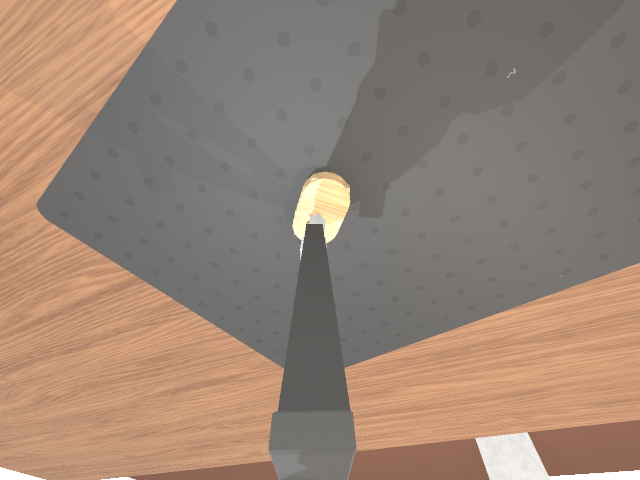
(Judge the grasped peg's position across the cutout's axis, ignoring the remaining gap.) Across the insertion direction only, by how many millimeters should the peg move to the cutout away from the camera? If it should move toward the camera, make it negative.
+2 mm
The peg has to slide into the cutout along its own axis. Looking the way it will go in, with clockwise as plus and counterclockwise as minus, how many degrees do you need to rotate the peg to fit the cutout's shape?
+18°
